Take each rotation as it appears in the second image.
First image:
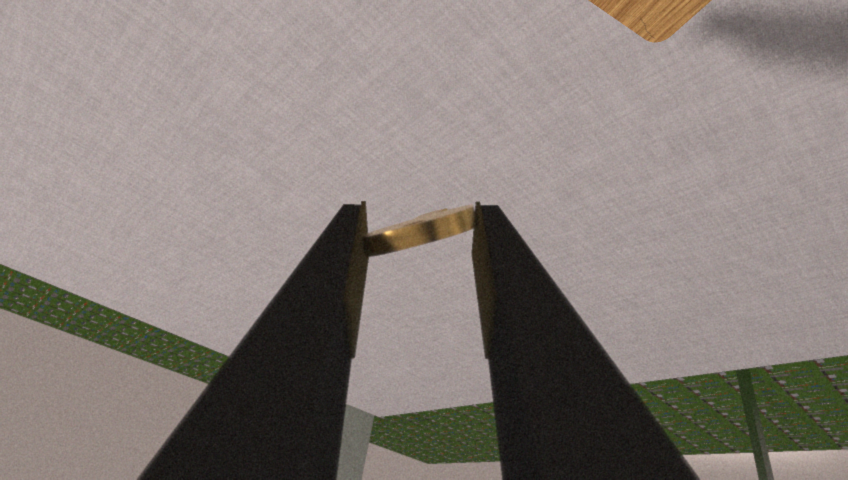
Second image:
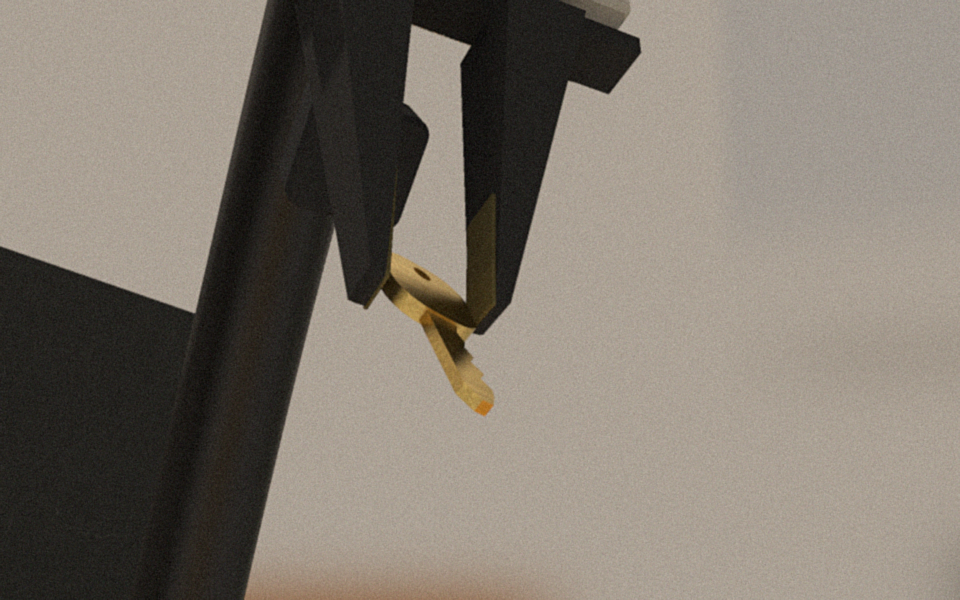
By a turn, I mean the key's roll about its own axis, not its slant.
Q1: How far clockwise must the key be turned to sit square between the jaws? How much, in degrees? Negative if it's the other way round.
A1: -16
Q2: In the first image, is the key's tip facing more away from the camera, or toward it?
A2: away
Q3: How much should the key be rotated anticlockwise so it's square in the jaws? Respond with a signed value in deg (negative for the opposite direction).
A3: +16
